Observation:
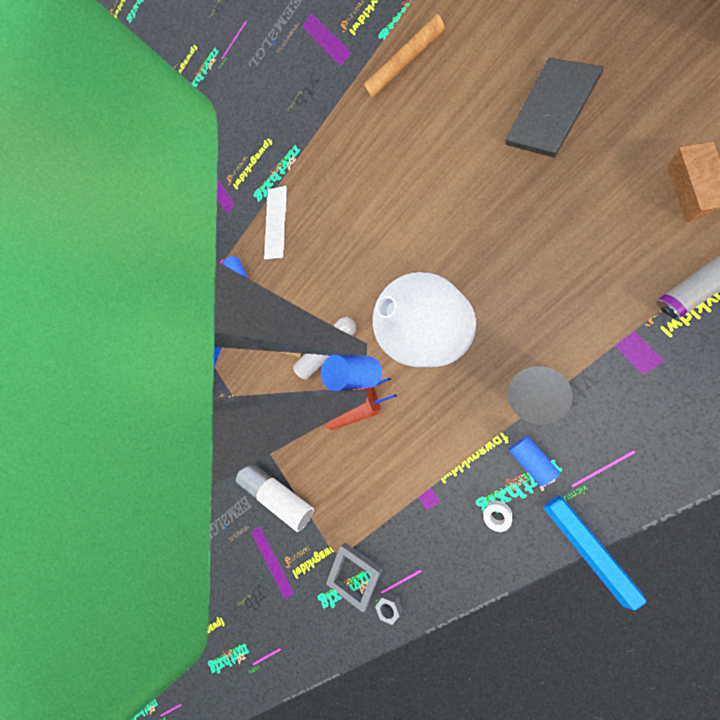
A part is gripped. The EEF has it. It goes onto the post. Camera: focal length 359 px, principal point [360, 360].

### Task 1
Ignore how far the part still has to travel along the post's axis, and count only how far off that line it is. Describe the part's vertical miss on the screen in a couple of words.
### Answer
Too far down
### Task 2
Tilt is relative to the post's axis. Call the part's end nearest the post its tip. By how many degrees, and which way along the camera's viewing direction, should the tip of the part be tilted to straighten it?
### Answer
7° away from the camera
